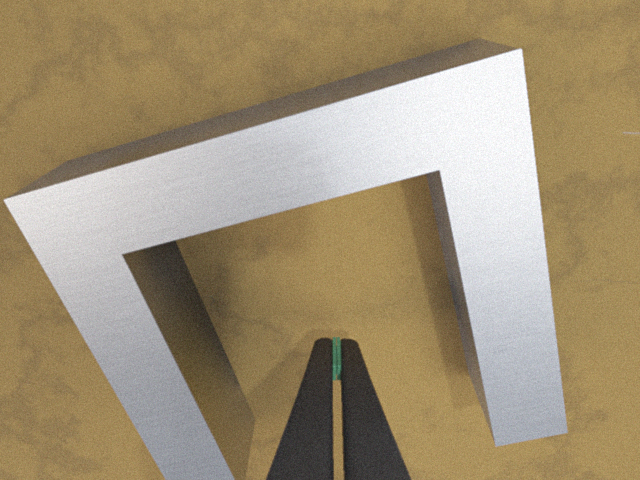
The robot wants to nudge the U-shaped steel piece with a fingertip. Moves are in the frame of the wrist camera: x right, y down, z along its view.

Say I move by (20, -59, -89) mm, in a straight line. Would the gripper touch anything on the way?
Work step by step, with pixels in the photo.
Path of the gripper's tip: (336, 343) to (483, 70)
Height above the table: 13 mm to 69 mm
Nothing is in the way.
Answer: No.
